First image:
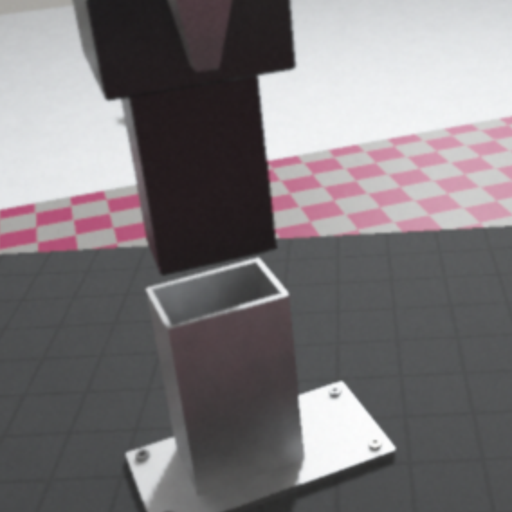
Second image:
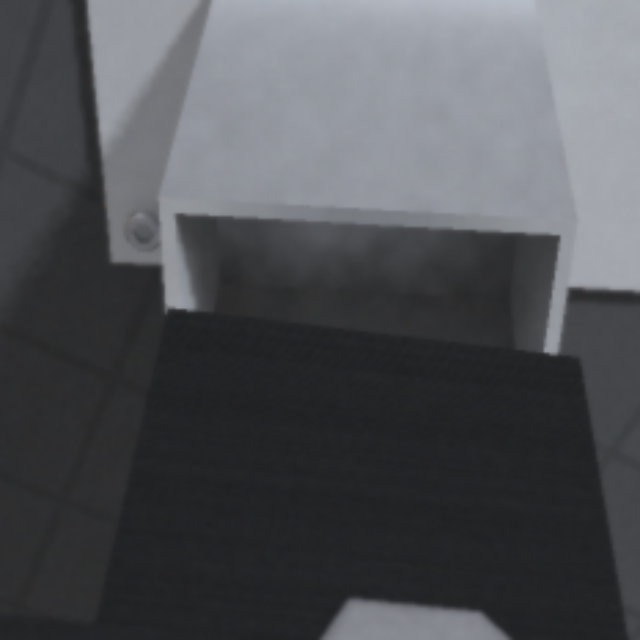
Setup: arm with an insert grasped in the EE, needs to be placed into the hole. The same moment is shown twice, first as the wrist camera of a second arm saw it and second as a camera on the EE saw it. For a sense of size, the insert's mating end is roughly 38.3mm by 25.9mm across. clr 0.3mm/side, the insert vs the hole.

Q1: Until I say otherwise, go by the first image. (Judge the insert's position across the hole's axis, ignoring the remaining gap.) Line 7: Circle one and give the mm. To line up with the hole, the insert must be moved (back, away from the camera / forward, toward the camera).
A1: Back, away from the camera, 1.4 mm
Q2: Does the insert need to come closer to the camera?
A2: No.
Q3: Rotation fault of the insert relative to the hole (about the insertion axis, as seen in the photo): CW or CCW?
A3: CW
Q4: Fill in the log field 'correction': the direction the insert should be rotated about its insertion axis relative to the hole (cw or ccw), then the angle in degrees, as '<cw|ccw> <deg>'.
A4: ccw 4.1
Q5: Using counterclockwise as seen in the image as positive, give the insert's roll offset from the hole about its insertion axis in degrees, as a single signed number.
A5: -4.1
